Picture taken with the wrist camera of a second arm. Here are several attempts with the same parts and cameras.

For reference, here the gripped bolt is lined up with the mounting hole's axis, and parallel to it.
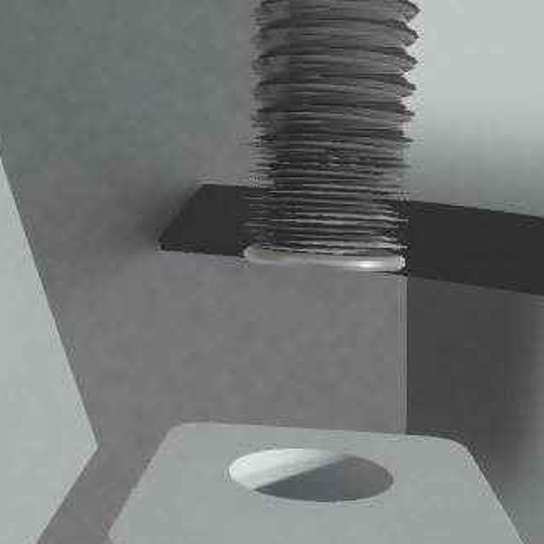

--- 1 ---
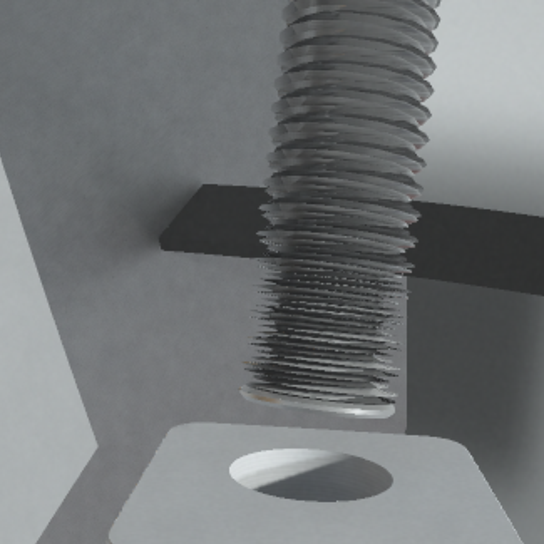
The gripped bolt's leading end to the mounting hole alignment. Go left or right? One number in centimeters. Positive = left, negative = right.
0.0
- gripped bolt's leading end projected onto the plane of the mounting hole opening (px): x=312, y=472

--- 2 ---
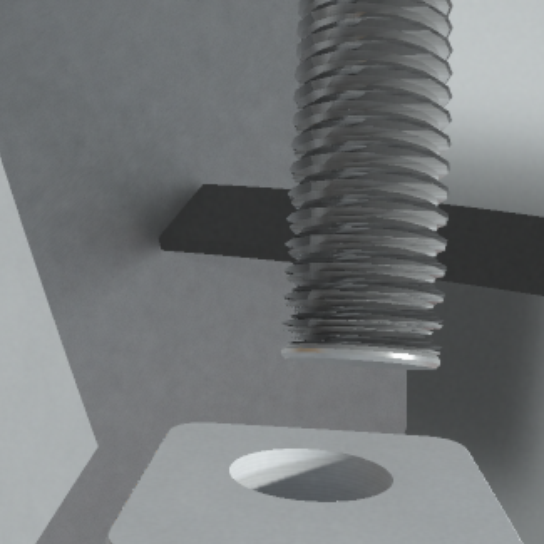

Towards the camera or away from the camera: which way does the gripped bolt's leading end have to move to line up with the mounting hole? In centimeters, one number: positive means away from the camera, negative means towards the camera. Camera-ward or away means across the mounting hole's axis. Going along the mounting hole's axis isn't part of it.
+0.1

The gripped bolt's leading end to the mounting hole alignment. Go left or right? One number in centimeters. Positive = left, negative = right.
+0.5
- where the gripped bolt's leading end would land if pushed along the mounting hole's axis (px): x=351, y=478

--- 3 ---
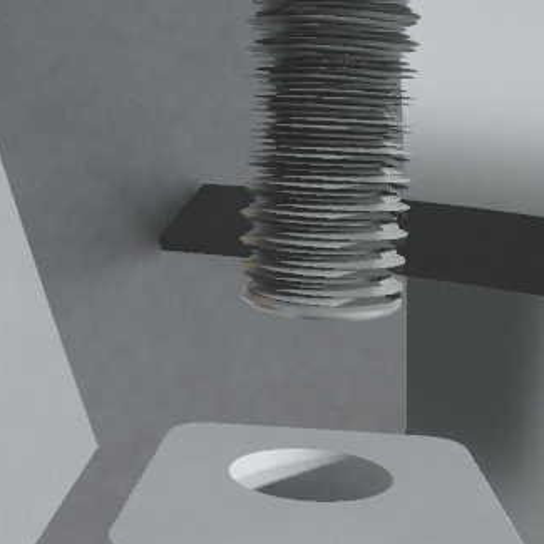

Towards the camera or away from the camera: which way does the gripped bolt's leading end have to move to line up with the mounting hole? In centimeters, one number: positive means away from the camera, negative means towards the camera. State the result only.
0.0

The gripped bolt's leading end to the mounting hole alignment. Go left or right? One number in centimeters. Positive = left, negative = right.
0.0
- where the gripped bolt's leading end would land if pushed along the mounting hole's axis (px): x=309, y=473

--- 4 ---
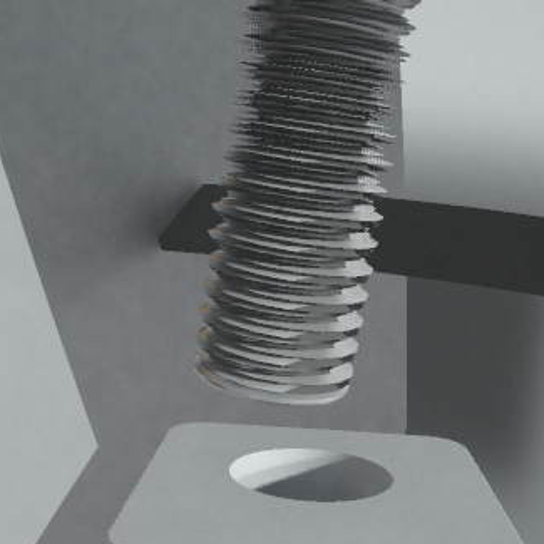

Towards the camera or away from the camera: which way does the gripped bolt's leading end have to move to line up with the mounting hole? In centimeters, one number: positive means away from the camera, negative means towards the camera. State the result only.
0.0

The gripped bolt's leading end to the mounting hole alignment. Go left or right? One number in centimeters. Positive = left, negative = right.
-0.6
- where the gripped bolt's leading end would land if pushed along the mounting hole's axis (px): x=266, y=469

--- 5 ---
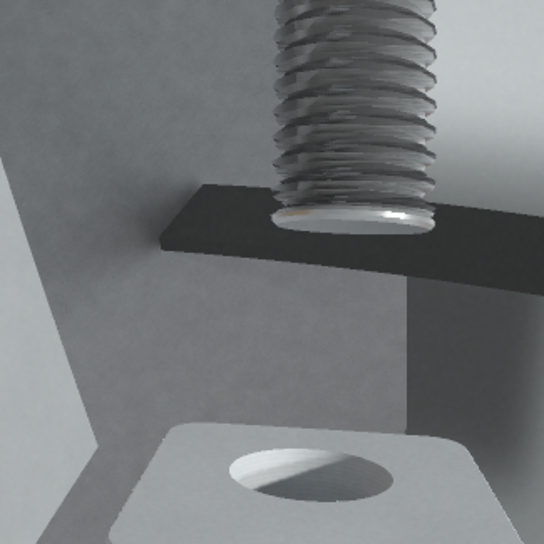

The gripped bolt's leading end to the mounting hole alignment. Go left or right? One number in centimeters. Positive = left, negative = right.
+0.3
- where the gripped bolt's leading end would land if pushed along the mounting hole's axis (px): x=336, y=473

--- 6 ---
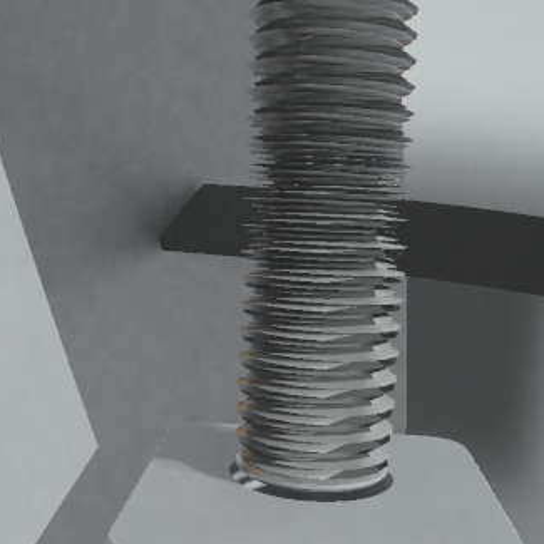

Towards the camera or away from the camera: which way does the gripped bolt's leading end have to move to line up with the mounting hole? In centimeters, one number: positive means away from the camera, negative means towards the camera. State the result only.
0.0

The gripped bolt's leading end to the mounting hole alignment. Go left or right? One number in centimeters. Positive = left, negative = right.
0.0
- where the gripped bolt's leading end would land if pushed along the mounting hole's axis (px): x=311, y=473

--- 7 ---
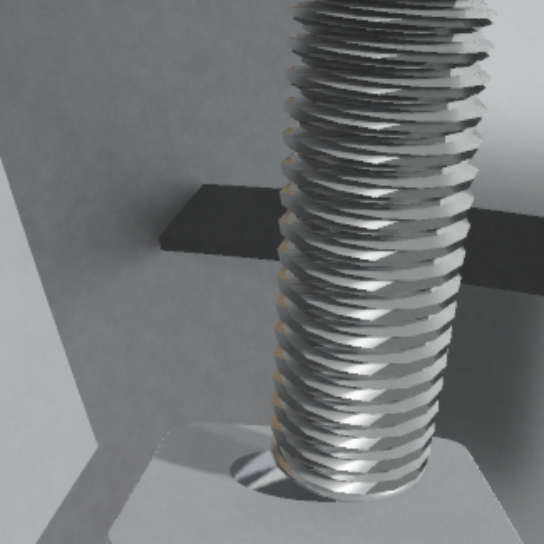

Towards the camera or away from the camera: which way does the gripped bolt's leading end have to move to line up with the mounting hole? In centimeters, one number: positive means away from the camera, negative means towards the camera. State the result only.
+0.1

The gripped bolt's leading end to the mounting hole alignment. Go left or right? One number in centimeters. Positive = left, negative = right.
+0.5
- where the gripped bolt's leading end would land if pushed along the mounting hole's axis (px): x=347, y=479
